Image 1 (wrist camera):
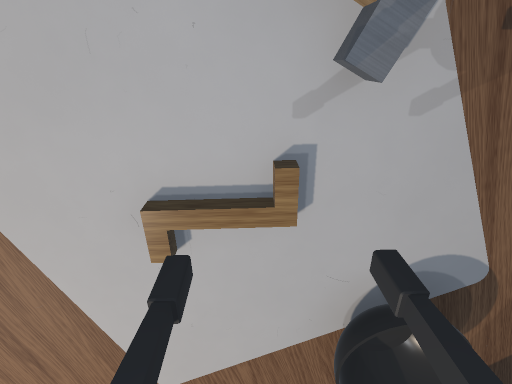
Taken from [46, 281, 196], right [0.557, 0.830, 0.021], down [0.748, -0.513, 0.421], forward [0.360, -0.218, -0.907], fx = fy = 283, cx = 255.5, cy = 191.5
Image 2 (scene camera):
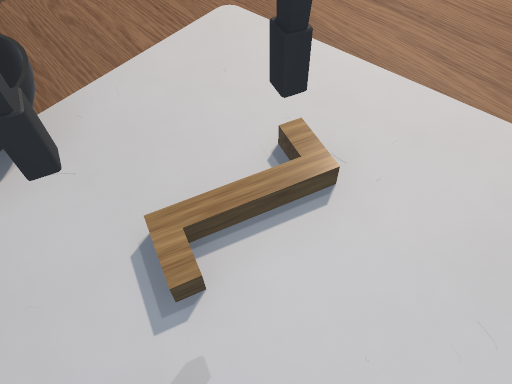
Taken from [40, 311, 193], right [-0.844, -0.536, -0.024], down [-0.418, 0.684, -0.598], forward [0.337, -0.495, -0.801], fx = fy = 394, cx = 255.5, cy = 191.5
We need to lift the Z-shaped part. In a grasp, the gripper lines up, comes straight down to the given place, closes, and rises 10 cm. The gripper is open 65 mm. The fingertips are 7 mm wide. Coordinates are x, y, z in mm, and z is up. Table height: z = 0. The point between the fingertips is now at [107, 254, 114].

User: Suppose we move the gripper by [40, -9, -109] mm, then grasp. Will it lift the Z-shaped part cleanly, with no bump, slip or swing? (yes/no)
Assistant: no

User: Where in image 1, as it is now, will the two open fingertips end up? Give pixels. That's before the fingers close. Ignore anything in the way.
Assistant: [241, 212] and [325, 210]

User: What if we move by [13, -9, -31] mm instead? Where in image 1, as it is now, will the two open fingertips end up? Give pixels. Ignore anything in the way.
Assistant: [206, 249] and [340, 245]

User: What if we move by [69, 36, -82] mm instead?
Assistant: [319, 229] and [413, 227]
